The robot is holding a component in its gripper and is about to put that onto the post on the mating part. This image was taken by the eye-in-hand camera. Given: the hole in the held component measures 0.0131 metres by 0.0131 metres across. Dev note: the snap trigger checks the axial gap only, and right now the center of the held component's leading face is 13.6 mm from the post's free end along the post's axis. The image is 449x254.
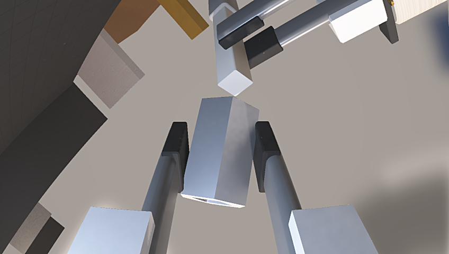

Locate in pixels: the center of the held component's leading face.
(229, 110)

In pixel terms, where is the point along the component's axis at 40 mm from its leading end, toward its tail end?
(213, 197)

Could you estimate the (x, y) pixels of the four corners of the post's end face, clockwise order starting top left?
(216, 84), (235, 69), (253, 82), (235, 96)

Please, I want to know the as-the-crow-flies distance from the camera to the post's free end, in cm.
12.2 cm

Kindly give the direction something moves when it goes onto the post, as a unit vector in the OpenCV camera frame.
[-0.07, -0.79, 0.61]

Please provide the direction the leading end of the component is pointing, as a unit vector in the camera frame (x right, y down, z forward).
[0.17, -0.91, 0.37]

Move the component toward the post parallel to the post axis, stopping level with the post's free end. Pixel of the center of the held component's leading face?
(226, 90)

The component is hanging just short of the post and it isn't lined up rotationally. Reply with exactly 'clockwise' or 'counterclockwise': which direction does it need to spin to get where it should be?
counterclockwise

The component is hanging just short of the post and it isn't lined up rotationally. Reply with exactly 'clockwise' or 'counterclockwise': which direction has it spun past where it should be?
clockwise

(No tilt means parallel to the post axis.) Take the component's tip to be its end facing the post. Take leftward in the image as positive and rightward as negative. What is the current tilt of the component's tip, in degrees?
-15°

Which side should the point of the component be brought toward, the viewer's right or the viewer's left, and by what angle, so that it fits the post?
The viewer's left, 15°

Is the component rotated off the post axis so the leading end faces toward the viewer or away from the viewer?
toward

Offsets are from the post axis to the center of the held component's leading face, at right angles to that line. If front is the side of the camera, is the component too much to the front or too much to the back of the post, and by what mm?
Too much to the back, 3.7 mm.

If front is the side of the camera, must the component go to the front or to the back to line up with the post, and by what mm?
To the front, 3.7 mm.
